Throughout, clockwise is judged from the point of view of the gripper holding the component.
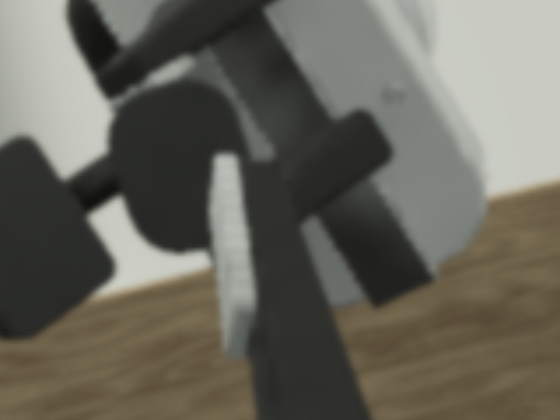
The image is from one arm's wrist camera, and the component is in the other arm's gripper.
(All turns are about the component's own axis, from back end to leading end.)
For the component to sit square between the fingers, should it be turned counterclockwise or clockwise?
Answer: Clockwise
